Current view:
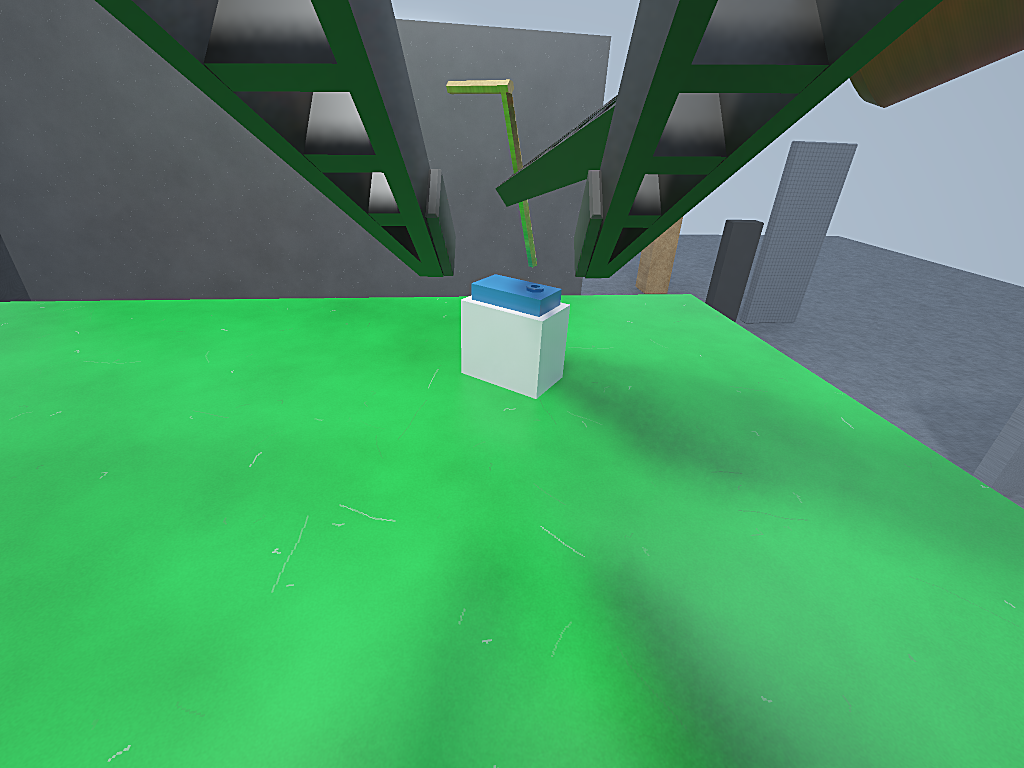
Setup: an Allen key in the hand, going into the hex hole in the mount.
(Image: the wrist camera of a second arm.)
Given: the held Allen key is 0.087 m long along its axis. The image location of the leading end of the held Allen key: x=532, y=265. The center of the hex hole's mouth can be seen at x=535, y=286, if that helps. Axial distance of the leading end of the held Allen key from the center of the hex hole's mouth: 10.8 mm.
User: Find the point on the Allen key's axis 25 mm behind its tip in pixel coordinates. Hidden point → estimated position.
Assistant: x=526, y=221

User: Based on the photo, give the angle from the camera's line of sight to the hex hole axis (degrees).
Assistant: 73

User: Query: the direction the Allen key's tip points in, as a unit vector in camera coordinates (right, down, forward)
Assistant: [0.17, 0.69, 0.70]

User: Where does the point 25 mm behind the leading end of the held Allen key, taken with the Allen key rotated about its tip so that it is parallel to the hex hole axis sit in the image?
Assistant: x=536, y=216

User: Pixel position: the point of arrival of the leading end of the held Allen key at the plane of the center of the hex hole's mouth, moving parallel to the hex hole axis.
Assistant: x=531, y=284

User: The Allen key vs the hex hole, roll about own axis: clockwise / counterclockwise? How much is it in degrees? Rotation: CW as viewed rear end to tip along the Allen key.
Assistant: Hard to tell from this view: probably between 18° clockwise and 32° counterclockwise. I'd look again from closer, or from another side.

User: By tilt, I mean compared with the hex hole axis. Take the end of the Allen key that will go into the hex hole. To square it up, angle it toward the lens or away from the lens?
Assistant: Toward the lens

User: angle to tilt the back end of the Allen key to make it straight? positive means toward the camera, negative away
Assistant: -18°

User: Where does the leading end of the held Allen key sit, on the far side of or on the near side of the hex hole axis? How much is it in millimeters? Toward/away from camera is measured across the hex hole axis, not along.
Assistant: 2.6 mm to the far side

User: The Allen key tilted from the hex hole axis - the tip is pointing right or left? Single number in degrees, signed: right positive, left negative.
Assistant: 11

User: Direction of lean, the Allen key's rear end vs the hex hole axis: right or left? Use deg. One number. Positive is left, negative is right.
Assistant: 11
